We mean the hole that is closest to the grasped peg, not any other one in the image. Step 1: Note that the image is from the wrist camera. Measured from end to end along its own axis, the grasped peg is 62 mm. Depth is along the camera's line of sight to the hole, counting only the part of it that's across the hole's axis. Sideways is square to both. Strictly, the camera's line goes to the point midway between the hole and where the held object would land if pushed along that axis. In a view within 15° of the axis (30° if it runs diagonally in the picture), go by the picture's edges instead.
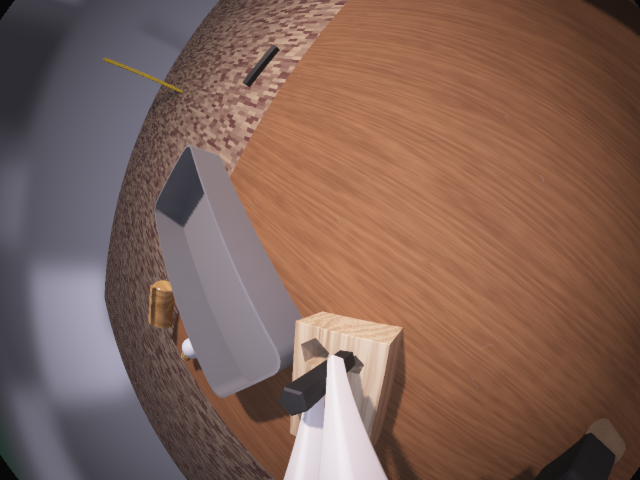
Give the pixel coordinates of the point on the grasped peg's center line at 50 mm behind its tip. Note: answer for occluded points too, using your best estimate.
(306, 391)

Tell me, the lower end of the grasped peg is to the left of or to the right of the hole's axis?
Left

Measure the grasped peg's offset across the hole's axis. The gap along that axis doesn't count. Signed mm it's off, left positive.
6 mm

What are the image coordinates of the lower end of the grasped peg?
(346, 358)

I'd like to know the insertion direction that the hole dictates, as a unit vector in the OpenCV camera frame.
[0.50, 0.07, 0.86]

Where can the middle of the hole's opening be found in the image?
(353, 365)

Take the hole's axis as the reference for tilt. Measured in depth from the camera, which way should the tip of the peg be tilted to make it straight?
Toward the camera

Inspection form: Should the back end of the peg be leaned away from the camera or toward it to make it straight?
The back end should be leaned 9° away from the camera.

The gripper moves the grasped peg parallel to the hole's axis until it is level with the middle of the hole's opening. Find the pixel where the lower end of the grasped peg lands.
(349, 356)

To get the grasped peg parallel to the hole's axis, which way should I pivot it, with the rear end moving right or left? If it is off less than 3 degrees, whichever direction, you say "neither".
neither

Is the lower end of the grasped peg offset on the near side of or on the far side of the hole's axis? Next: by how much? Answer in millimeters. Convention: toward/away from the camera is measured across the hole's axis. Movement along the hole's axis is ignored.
Near side, 2 mm

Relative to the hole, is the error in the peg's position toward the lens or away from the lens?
Toward the lens

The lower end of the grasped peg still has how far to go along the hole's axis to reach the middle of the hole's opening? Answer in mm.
4 mm

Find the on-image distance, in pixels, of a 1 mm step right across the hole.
1.6

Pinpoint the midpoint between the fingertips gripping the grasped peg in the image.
(325, 368)

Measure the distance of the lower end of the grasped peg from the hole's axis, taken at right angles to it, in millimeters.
6 mm
